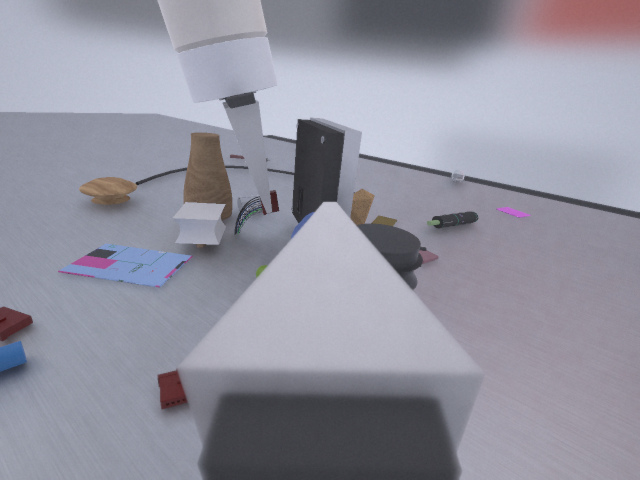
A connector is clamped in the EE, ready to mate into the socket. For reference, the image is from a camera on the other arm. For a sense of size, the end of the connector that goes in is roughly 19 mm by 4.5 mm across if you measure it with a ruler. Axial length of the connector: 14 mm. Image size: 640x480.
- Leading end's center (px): (277, 200)
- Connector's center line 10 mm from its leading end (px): (266, 202)
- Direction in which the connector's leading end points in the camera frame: [0.95, -0.22, 0.22]
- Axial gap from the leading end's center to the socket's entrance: 1.71 cm
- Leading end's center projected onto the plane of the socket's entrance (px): (296, 200)
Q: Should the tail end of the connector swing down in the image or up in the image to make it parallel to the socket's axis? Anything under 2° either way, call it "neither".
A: Up
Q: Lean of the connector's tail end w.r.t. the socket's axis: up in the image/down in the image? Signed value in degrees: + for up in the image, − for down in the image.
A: -11.2
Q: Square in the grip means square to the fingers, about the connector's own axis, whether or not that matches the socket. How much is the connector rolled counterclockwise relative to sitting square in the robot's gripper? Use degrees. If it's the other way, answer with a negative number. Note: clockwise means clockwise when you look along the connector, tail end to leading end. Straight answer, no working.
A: -5.4
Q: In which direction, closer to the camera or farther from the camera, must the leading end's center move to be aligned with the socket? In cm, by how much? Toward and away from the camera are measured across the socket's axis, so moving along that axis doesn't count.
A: Hard to tell from this view: somewhere between 2.10 cm closer and 0.50 cm closer. A closer look or another angle would help.
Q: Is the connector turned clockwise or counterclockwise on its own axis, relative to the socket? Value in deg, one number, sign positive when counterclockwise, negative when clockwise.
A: -5.2
